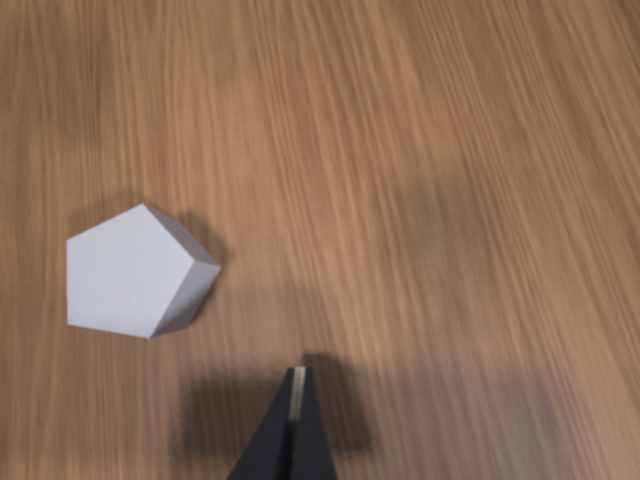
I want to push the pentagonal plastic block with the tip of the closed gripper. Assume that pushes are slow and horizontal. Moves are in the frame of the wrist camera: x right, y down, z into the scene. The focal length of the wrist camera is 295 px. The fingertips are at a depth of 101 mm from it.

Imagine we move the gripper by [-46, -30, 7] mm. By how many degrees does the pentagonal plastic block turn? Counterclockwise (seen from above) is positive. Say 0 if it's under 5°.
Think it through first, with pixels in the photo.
The push goes from [301, 382] to [176, 292].
In the photo, it goes mostly left.
The center of mass is at [146, 274]. Projected to the push's height, it's at [151, 274].
The push's line passes through the center of mass.
Pushing left, through the center of mass, slides it with almost no turn.
Answer: 0

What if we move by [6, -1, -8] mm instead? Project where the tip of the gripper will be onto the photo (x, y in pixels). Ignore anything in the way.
[319, 389]

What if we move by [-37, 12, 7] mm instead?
[201, 405]
